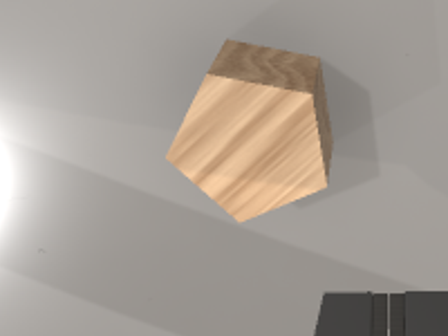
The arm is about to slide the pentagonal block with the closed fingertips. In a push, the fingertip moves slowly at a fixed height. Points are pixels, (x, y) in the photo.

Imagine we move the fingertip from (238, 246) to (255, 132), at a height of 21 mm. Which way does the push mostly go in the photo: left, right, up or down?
up

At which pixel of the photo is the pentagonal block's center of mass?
(257, 127)

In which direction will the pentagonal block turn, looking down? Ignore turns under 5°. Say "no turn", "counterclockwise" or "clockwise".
no turn
